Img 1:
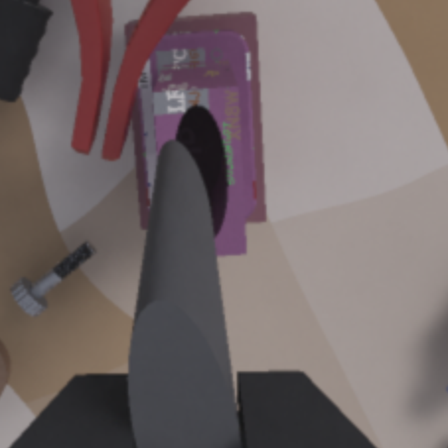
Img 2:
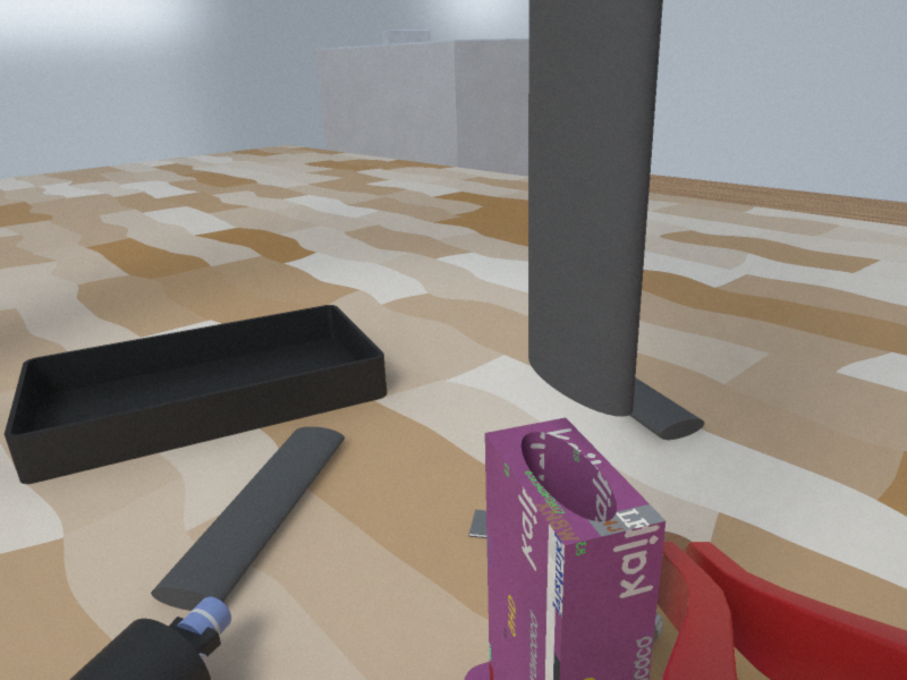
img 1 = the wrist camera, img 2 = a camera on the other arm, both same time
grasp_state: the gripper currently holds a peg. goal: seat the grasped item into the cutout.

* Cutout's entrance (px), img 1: [200, 175]
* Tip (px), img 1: [184, 209]
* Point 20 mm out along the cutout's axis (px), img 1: [201, 194]
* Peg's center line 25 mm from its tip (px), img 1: [184, 237]
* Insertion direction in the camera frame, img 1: [0.02, -0.29, 0.96]
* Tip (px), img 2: [576, 380]
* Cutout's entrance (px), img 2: [565, 471]
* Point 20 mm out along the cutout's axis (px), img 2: [568, 362]
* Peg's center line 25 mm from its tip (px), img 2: [581, 231]
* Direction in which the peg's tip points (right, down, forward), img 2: [0.04, 0.91, 0.41]
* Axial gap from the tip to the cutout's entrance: 14.7 mm
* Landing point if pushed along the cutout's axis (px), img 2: [573, 457]
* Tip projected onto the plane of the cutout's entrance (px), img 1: [185, 194]
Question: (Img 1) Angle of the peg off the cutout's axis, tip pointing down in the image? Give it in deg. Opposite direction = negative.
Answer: 1
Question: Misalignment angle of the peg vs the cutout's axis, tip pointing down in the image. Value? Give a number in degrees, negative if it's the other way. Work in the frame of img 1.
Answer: 1
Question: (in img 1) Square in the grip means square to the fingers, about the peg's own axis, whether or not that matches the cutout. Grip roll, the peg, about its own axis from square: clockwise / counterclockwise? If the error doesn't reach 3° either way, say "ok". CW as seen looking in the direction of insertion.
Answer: Counterclockwise
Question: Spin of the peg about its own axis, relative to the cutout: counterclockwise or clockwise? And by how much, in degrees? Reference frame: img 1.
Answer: 8° counterclockwise
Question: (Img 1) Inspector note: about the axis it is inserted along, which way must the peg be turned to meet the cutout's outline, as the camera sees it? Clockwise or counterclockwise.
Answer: clockwise
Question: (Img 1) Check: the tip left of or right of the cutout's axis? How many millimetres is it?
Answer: 3.0 mm left
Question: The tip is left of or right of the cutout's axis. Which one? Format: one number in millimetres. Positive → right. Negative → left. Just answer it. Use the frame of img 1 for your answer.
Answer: -3.0
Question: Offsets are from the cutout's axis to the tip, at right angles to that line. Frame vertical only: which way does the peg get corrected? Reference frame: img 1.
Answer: Toward the top
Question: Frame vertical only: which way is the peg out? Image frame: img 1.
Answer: Toward the bottom
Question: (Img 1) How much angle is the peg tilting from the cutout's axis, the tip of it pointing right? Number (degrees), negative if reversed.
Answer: -1
